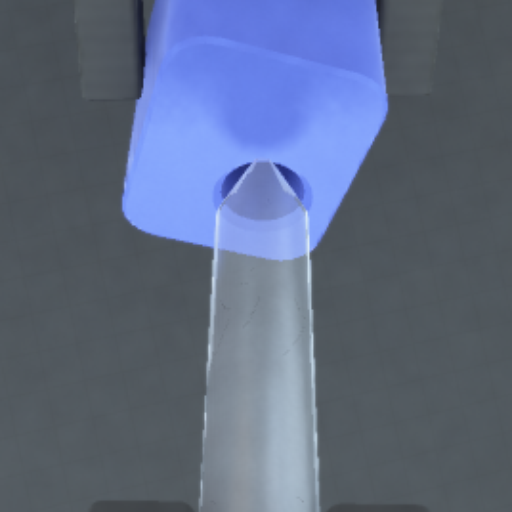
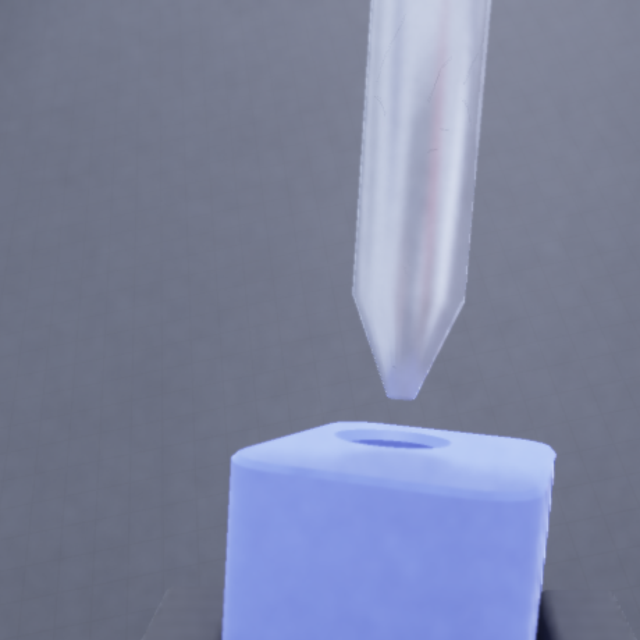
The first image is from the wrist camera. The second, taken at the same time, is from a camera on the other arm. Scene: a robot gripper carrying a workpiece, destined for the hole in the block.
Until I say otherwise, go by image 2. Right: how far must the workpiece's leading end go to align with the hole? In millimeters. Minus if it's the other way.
-1
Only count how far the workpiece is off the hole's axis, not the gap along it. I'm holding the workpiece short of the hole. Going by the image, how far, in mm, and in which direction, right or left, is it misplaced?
1 mm, right
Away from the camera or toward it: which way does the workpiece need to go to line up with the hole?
away
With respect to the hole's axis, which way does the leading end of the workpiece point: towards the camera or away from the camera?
Away
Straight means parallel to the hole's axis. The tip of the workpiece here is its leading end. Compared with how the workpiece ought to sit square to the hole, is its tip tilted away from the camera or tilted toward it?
Away from the camera
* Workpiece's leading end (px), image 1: [262, 165]
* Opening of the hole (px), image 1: [262, 197]
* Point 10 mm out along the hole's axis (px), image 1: [262, 244]
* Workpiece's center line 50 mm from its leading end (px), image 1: [259, 470]
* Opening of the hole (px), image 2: [392, 438]
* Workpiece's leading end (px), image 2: [400, 397]
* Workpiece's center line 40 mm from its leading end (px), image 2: [429, 25]
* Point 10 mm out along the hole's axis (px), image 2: [398, 364]
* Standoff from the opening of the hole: 7 mm
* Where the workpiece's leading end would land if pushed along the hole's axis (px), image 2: [396, 455]
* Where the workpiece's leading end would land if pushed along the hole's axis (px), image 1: [262, 134]
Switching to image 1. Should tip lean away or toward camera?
toward
